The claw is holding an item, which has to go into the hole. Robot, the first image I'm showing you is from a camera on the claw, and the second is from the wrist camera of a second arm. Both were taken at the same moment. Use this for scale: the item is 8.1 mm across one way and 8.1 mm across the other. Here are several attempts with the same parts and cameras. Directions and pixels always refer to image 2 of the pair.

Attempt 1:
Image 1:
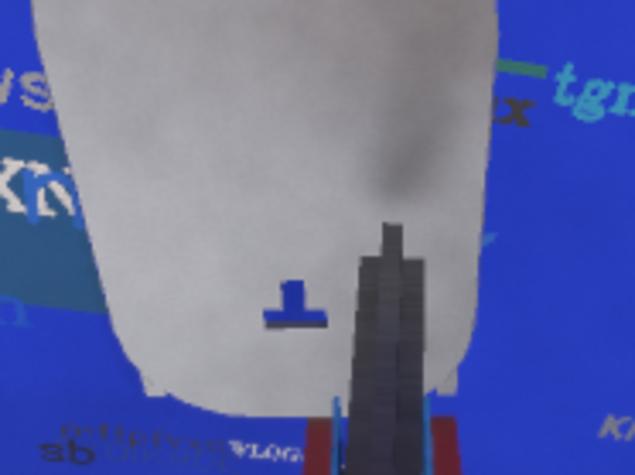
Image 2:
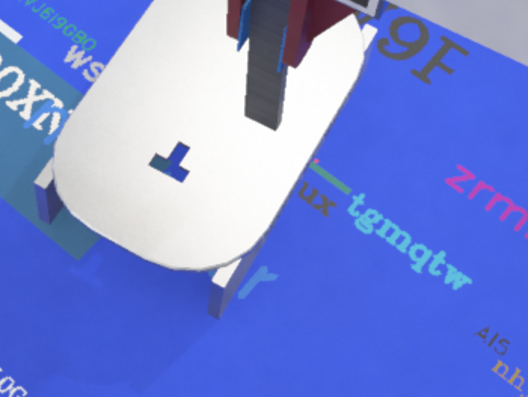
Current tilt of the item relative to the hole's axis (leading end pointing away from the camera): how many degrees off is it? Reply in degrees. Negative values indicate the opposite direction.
-0.8
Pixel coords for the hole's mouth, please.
[175, 159]
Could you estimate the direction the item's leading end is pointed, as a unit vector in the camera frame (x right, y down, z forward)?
[0.03, 0.56, 0.83]

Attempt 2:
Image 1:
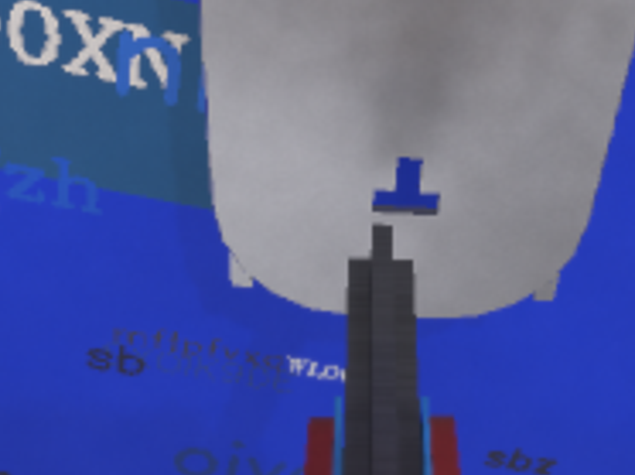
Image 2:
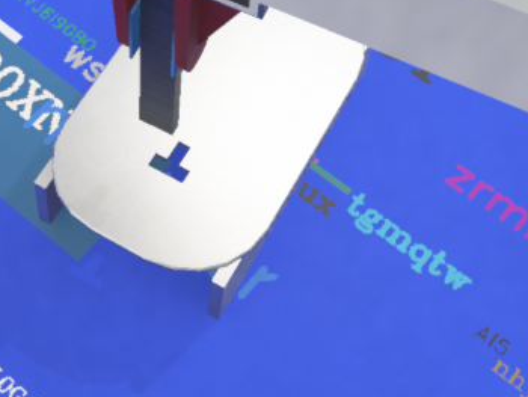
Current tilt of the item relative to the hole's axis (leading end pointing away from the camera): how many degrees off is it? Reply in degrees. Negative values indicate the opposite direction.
0.0
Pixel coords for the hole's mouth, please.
[175, 159]
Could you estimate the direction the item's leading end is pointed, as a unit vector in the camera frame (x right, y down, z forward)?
[-0.01, 0.54, 0.84]

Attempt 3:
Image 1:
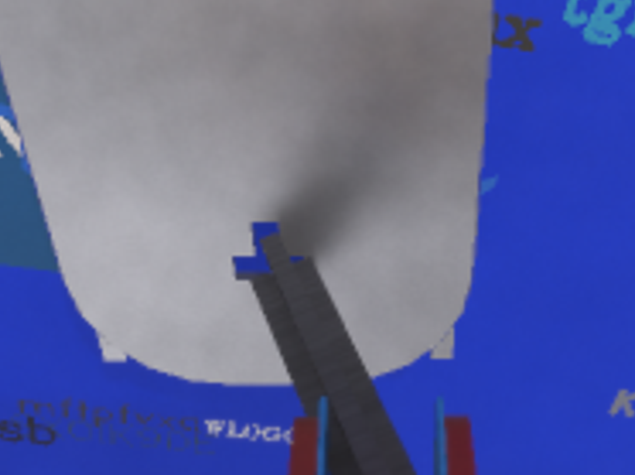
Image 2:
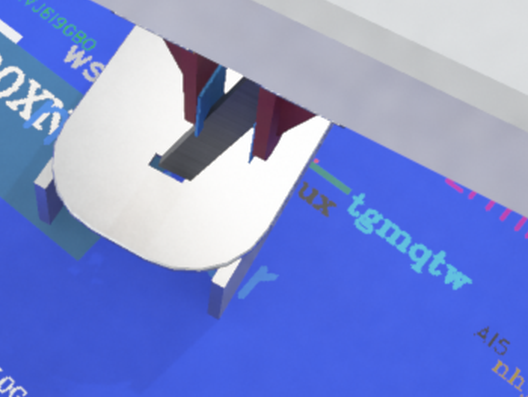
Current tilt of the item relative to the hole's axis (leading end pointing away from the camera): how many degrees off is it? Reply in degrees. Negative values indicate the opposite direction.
+8.7
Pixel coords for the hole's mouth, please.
[175, 159]
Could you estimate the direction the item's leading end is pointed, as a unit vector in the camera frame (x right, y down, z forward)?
[-0.29, 0.37, 0.88]

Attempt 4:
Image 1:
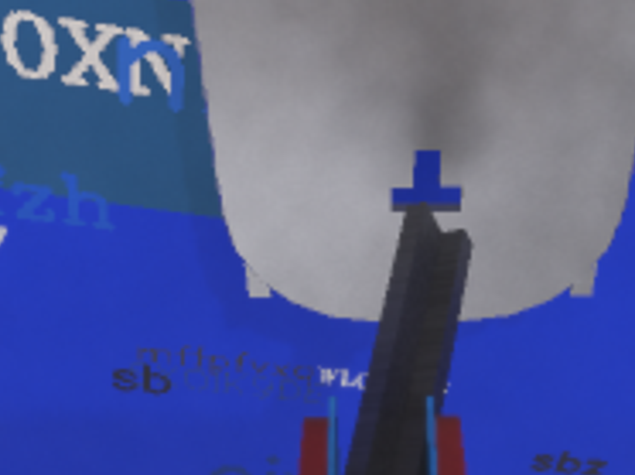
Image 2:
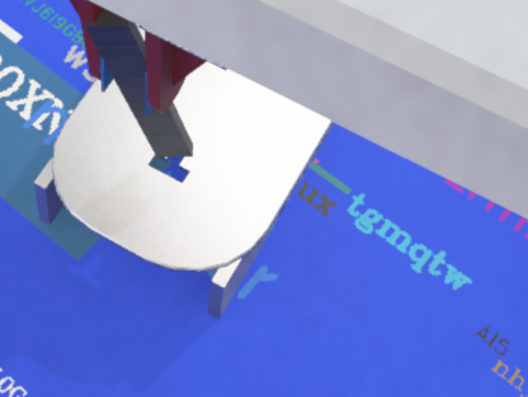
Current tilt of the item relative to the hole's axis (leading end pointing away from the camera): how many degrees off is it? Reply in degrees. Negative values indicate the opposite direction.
+3.4
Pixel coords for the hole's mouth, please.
[175, 159]
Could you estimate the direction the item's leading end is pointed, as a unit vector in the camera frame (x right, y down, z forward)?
[0.24, 0.49, 0.84]

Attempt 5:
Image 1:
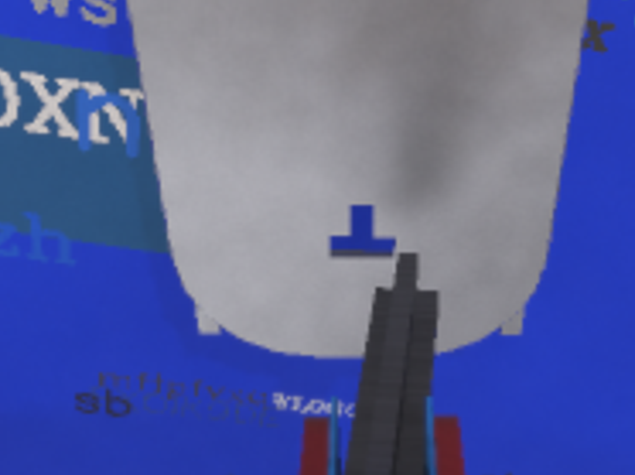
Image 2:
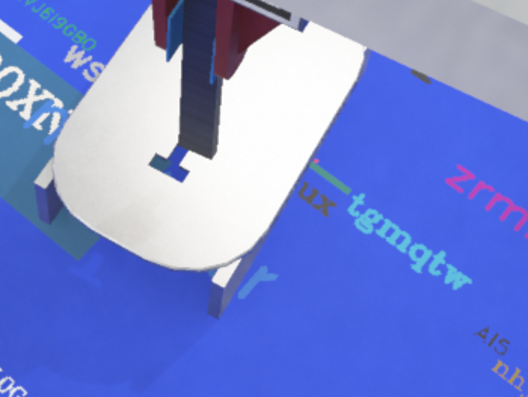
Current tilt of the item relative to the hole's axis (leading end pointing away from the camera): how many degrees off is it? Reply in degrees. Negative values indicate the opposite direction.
-10.6
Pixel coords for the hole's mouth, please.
[175, 159]
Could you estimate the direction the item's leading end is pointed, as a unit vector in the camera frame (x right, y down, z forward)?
[-0.01, 0.69, 0.73]
